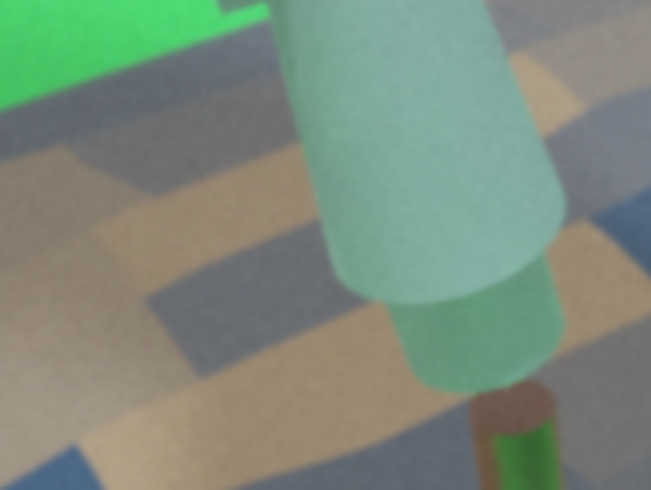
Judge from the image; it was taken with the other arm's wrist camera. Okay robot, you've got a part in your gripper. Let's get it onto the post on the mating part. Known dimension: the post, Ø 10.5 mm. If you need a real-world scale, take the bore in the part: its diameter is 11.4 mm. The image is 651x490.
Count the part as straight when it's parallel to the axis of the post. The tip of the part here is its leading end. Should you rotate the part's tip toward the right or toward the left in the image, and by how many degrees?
Toward the left, 8.6°
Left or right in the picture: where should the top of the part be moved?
Right
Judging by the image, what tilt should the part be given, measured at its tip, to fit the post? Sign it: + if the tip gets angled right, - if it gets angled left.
-8.6°
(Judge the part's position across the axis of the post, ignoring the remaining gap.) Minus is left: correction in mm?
2 mm
